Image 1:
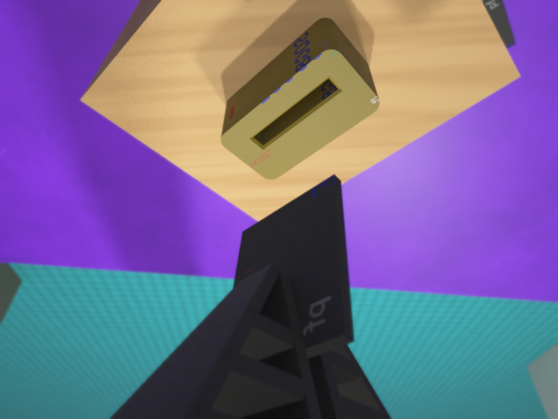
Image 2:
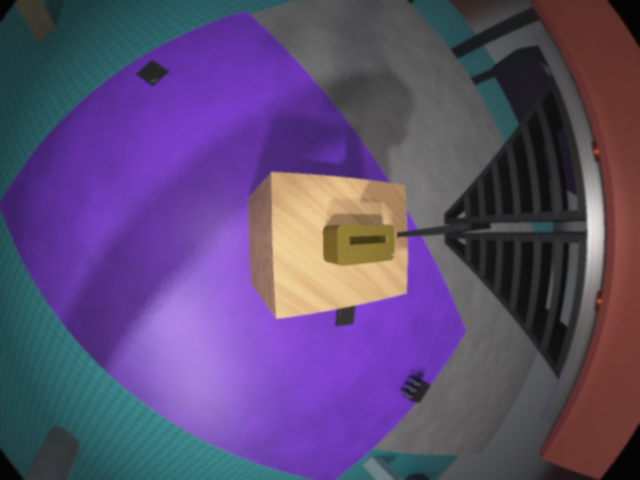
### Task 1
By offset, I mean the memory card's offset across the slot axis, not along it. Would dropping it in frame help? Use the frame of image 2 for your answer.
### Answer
Yes

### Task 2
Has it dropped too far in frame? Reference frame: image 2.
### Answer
No

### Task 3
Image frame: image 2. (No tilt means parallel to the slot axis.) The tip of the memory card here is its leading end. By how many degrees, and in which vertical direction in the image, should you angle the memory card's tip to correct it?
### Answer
5° up

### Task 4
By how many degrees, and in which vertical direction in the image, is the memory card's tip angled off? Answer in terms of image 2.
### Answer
5° down

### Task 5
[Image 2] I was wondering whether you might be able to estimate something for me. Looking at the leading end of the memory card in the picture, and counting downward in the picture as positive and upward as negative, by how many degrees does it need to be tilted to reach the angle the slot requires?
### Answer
-5°
